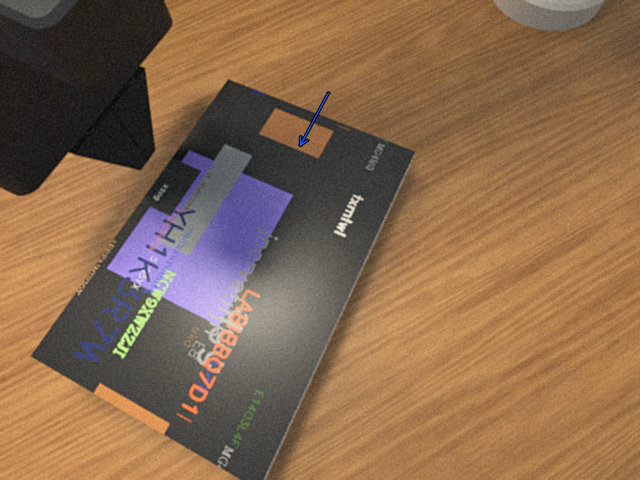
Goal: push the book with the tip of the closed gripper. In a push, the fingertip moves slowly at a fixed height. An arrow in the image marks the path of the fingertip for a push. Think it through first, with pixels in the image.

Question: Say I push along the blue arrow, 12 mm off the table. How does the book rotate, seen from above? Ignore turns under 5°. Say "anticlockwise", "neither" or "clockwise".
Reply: Center of mass: (244, 250)
Path: (328, 92) to (300, 145)
The line of the push goes through the center of mass.
That leaves almost no lever to turn it.
Answer: neither
